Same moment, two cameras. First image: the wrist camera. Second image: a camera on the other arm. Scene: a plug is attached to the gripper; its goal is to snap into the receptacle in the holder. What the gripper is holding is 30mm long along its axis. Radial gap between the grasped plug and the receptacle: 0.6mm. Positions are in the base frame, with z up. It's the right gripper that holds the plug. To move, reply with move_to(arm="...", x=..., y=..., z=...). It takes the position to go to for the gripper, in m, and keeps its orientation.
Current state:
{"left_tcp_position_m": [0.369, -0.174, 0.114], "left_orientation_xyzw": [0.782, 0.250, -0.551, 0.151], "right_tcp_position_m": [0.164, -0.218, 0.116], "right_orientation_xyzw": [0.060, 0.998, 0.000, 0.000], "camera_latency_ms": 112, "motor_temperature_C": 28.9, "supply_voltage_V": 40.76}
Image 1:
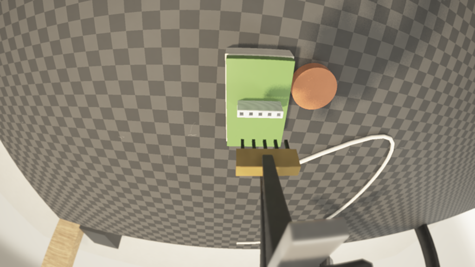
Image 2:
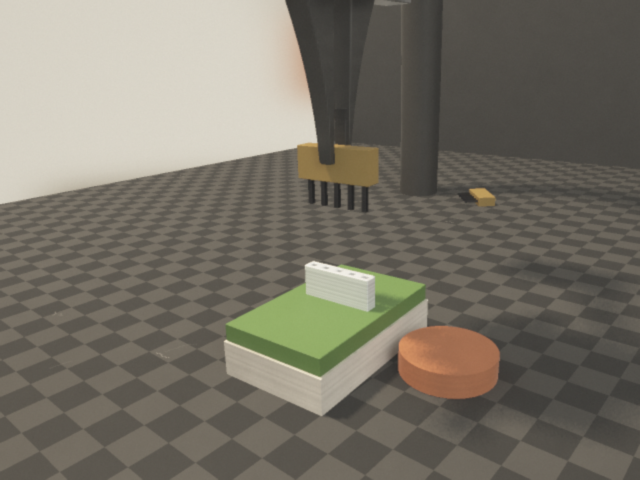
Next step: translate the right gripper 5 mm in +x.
move_to(arm="right", x=0.169, y=-0.218, z=0.116)
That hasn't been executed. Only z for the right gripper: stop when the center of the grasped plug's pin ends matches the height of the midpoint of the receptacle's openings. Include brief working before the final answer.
Now at [0.164, -0.218, 0.116]
Move by [0.000, 0.000, -0.033]
x: 0.164 + 0.000 = 0.164
y: -0.218 + 0.000 = -0.218
z: 0.116 - 0.033 = 0.083
So: move_to(arm="right", x=0.164, y=-0.218, z=0.083)
